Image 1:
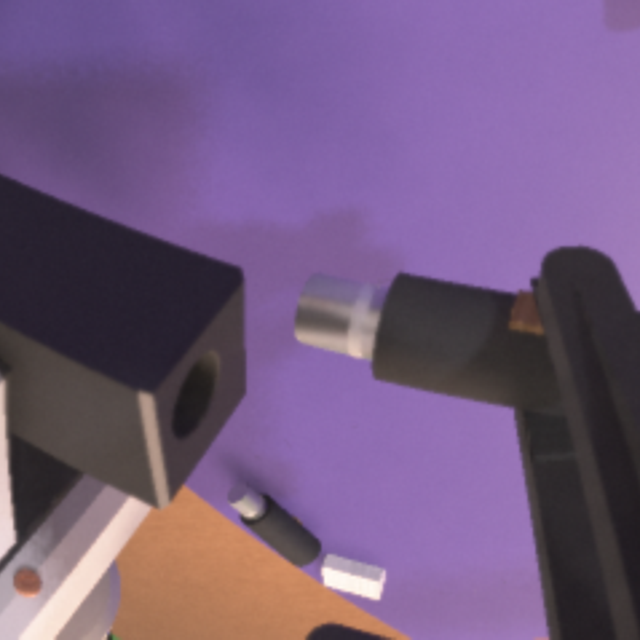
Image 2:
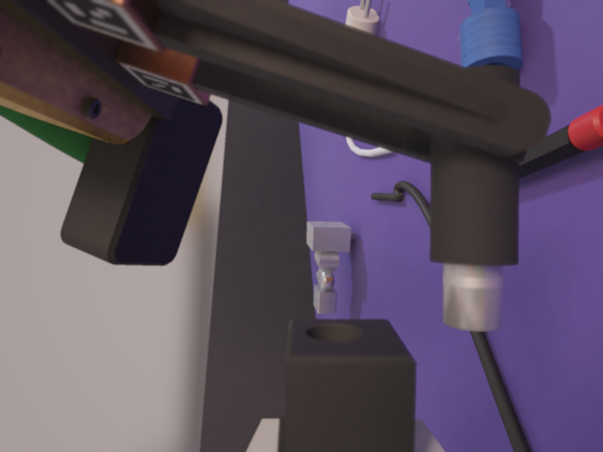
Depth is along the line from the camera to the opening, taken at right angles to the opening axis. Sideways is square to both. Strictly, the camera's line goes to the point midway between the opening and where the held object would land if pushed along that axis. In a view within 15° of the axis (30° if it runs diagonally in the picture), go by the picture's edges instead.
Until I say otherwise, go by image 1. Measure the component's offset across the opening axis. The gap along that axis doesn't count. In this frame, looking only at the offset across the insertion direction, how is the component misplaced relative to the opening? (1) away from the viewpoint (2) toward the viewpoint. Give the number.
1

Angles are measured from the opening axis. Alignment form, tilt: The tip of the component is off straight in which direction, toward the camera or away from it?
The tip is off straight by 3° away from the camera.

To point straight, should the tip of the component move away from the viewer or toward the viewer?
toward

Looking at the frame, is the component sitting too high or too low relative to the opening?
Too high

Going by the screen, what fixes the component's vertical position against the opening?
Bring it lower

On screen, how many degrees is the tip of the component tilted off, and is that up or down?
3°, down
